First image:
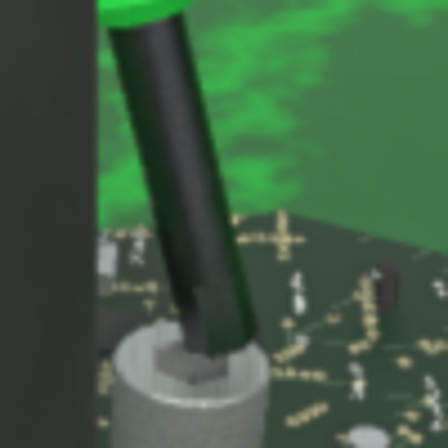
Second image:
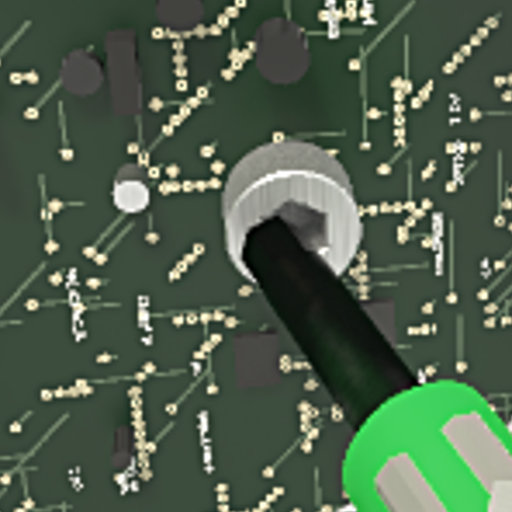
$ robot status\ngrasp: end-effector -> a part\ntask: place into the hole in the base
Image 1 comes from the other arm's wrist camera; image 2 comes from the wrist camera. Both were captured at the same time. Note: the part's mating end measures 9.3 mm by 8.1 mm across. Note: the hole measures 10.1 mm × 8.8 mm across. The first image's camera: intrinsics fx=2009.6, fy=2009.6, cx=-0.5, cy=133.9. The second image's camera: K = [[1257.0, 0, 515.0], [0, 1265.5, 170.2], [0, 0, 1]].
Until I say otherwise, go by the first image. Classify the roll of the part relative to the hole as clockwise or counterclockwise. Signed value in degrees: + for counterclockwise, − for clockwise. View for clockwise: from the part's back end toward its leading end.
-17
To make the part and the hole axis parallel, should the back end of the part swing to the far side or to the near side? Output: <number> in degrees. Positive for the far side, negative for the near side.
-8
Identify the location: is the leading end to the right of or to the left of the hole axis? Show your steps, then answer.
Leading end at [223, 345], hole at [192, 360]
Gap along the axis ≈ 2.9 mm
Pushed straight in, it lands at [221, 365]
Its miss has a component of 29.6 px right
Scale that way ≈ 8.18 px/mm
Offset = 29.6 / 8.18 = 3.6 mm
=> Right
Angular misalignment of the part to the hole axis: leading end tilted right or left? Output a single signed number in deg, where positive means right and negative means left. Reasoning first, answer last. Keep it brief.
Leading end at [223, 345]
30 mm back along its center line: [168, 116]
If it were straight, that would be at [243, 124]
The difference has a component of 76.1 px left
At about 8.6 px/mm, that's 76.1 / 8.6 = 8.8 mm
Its back end leans asin(8.8 / 30) = 17° that way, so its leading end points right
=> 17
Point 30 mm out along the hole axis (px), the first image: [210, 142]
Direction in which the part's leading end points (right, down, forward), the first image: [0.25, 0.93, 0.27]
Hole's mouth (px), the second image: [294, 234]
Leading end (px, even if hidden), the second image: [269, 242]
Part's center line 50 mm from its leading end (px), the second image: [433, 471]
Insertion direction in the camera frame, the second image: [-0.24, -0.37, 0.90]
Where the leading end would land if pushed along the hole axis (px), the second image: [268, 233]
